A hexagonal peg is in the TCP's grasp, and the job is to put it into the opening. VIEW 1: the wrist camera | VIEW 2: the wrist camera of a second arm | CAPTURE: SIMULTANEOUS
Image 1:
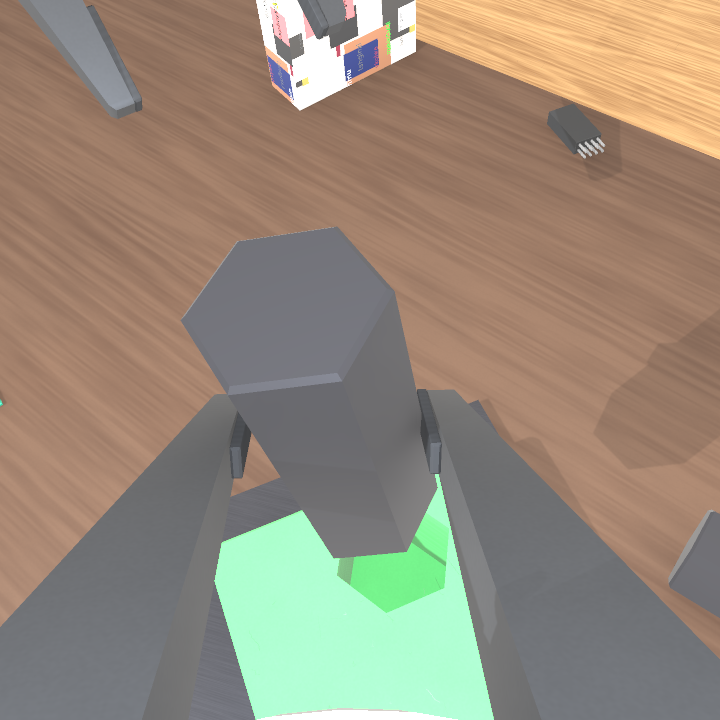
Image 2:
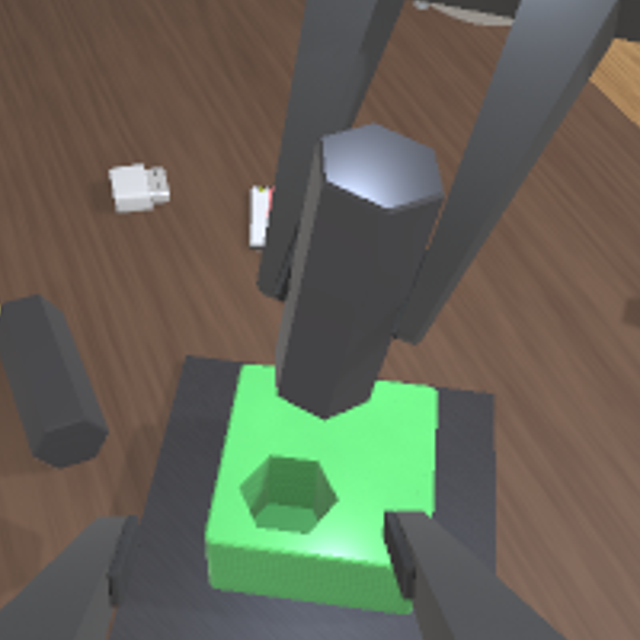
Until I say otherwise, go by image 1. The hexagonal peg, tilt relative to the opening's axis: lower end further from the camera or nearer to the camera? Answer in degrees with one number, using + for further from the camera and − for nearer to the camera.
2

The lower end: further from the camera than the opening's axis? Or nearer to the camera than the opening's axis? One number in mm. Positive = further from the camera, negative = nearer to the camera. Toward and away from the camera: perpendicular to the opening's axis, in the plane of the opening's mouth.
-8

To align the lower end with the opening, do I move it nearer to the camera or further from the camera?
Further

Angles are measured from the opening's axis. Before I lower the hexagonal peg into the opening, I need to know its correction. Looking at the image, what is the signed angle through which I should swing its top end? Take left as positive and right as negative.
-6°

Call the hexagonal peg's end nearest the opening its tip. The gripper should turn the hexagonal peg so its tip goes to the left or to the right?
So the tip goes to the left.

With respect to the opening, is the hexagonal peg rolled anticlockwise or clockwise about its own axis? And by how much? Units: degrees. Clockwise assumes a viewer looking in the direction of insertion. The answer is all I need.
20° clockwise

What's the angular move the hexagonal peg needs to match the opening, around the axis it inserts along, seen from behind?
20 degrees counterclockwise
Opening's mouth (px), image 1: (393, 551)
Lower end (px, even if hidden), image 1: (367, 496)
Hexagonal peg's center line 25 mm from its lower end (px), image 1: (349, 453)
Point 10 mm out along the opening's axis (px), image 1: (392, 539)
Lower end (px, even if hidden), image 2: (320, 379)
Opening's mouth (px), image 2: (288, 493)
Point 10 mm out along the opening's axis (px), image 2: (289, 479)
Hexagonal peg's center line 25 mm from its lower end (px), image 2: (335, 326)
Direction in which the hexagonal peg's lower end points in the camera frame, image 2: [-0.15, 0.53, 0.83]
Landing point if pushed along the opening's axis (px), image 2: (309, 482)
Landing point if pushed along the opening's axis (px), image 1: (379, 578)
